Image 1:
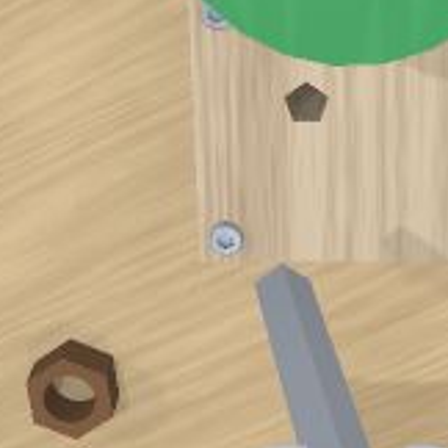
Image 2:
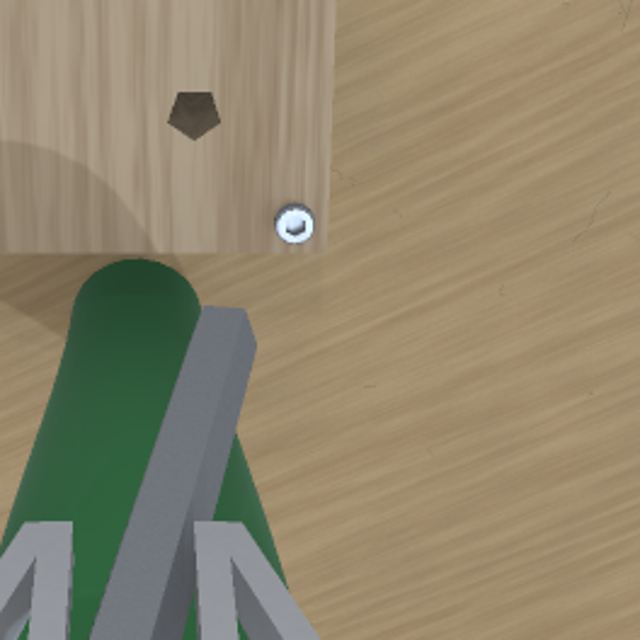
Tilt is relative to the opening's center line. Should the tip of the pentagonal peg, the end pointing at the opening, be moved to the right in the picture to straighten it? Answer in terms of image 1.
Yes
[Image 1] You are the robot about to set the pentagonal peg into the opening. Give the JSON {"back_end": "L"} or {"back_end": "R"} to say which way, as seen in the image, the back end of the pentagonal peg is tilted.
{"back_end": "R"}
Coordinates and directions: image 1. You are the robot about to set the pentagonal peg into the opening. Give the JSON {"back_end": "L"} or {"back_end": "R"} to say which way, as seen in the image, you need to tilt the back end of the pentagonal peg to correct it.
{"back_end": "L"}
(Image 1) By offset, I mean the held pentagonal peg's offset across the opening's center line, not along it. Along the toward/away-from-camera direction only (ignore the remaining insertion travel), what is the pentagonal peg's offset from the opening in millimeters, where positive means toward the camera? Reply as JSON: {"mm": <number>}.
{"mm": -0.8}
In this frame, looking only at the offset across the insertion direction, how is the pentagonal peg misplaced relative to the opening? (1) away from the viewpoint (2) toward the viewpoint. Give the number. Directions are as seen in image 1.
1
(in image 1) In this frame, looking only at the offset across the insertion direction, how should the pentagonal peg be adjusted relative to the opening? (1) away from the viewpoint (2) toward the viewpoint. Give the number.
2
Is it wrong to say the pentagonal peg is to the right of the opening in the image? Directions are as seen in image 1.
Yes
